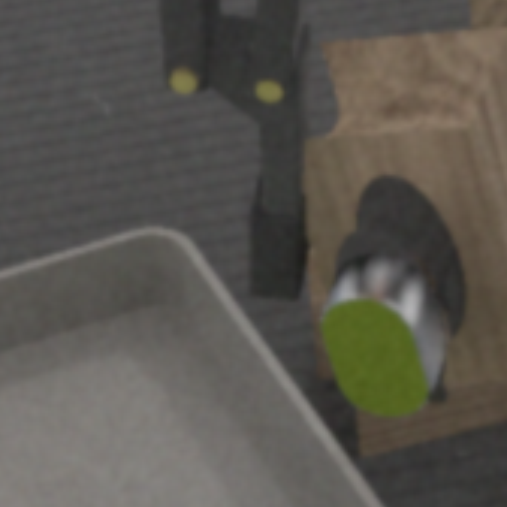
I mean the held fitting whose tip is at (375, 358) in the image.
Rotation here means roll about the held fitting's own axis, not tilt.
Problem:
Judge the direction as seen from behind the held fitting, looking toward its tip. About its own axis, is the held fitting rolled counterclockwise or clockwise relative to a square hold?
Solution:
Clockwise

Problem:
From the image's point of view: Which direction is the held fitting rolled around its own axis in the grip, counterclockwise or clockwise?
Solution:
Counterclockwise
